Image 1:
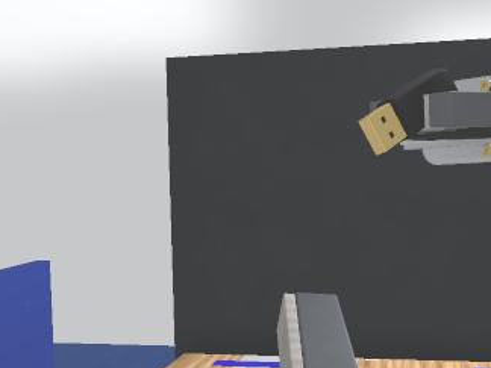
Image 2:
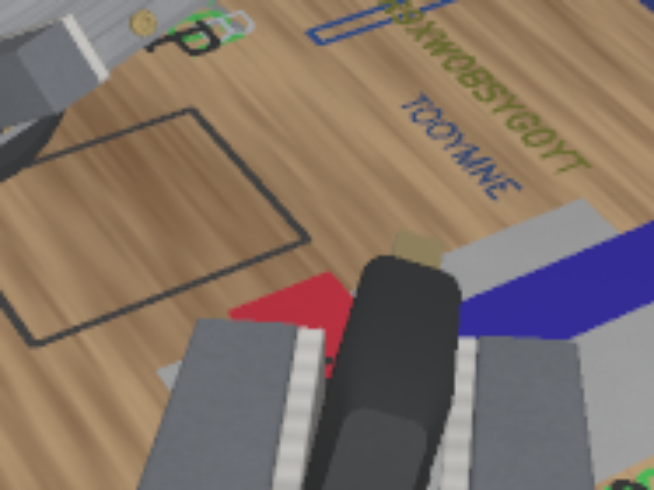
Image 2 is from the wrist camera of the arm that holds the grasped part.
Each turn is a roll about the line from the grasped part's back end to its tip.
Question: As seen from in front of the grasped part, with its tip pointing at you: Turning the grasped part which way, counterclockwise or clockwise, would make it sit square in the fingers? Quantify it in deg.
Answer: Clockwise, 14°
